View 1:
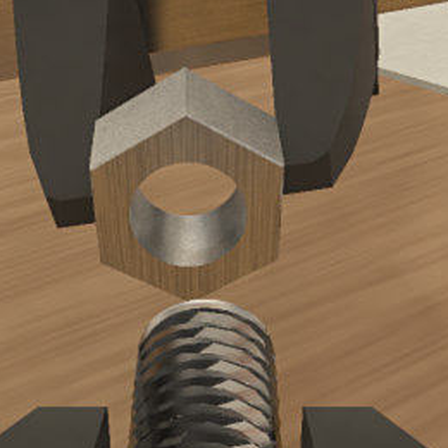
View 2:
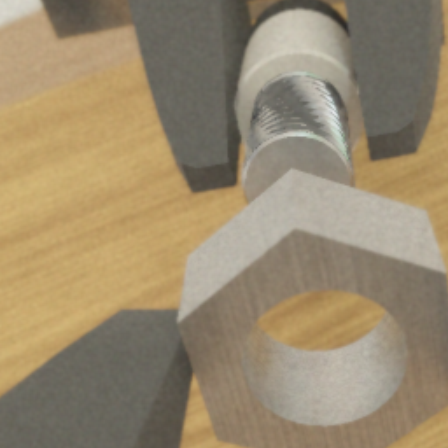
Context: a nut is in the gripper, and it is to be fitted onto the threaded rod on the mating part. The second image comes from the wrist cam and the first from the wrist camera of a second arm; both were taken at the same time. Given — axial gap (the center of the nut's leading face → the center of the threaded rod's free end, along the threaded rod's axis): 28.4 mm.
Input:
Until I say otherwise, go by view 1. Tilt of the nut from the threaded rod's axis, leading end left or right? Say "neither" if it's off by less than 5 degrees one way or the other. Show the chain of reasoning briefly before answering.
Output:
Leading end at [188, 217]
10 mm back along its center line: [187, 179]
If it were straight, that would be at [189, 178]
The difference has a component of 2.2 px left
At about 6.88 px/mm, that's 2.2 / 6.88 = 0.3 mm
Its back end leans asin(0.3 / 10) = 2° that way, so its leading end points right
Answer: neither
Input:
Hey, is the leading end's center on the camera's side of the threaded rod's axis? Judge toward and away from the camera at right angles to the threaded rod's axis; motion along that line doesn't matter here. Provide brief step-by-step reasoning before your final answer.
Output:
View 1: leading end at [188, 217], threaded rod at [205, 350]
View 2: leading end at [319, 291], threaded rod at [297, 187]
Let g be the gap along the axis, d the offset away from view 1's camera, and s the offset to the right in view 1
s ≈ -2.6 mm
In view 1 it looks 18.2 mm out along the axis: 0.66 g - 0.75 d - 0.01 s = 18.2
In view 2 it looks 11.2 mm out along the axis: 0.39 g + 0.89 d + 0.24 s = 11.2
Solving: g = 28.5 mm, d = 0.8 mm
Answer: no
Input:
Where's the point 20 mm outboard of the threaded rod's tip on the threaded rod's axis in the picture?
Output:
[206, 248]
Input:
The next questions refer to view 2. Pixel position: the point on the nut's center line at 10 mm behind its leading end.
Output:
[323, 341]
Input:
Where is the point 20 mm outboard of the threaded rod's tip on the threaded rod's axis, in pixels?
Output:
[296, 254]
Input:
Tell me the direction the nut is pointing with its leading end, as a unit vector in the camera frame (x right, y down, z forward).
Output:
[-0.06, -0.57, 0.82]
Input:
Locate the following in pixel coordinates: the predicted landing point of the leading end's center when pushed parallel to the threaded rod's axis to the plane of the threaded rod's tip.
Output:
[317, 188]
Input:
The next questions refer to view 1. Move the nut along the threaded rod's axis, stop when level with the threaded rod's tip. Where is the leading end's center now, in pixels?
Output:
[183, 354]
